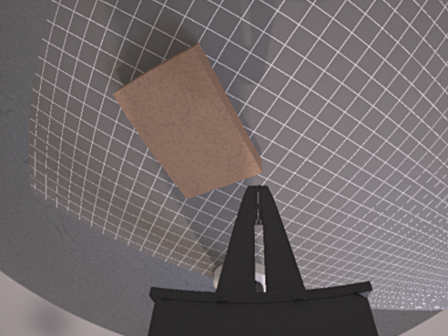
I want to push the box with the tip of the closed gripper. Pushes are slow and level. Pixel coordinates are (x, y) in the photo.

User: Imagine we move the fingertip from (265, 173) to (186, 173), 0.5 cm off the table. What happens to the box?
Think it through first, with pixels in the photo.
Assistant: In the photo, it goes mostly left.
The center of mass is at (190, 129).
The push's line passes below the center of mass.
Pushing left, below the center of mass, turns it clockwise.
Answer: It slides, and turns clockwise by about 20° (seen from above).
